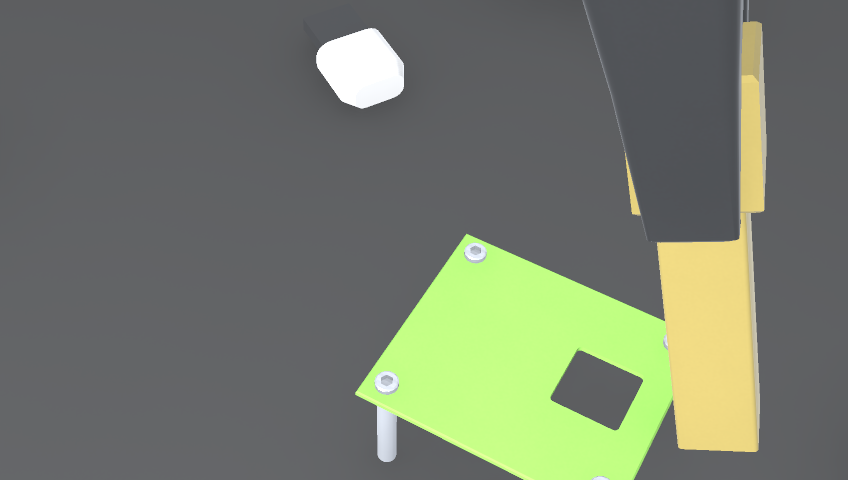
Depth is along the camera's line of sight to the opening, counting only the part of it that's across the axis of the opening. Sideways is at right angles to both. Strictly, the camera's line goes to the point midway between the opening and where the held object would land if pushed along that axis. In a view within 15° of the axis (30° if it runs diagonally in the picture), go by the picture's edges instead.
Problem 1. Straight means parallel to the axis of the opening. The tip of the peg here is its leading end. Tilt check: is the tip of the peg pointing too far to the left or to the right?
right

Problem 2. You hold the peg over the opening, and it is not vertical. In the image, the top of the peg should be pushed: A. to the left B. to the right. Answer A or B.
B

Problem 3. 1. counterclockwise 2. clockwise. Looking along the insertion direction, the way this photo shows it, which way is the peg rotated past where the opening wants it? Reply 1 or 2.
1

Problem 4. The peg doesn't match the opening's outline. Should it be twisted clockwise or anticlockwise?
clockwise

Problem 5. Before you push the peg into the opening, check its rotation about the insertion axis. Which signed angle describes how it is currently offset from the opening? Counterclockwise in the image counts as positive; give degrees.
+16°

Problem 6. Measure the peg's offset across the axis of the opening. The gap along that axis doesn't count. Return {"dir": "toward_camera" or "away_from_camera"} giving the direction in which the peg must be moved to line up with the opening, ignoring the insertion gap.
{"dir": "away_from_camera"}

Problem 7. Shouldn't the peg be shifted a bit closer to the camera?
No

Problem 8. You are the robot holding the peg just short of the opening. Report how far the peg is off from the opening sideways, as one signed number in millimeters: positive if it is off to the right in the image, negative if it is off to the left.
+29.2 mm

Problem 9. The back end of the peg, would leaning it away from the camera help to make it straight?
No
